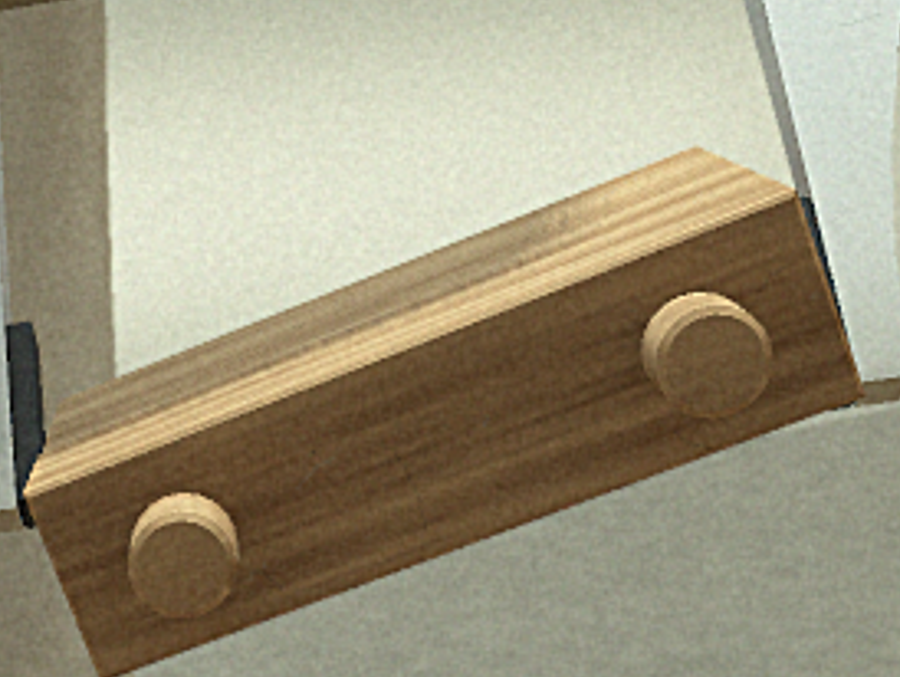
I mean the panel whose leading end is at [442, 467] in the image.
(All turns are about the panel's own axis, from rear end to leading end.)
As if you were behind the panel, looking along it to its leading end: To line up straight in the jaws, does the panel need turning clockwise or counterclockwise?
Counterclockwise
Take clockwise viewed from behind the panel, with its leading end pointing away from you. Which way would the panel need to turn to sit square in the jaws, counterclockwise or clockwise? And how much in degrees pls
13° counterclockwise
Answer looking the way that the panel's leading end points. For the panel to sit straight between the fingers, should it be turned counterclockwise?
Yes
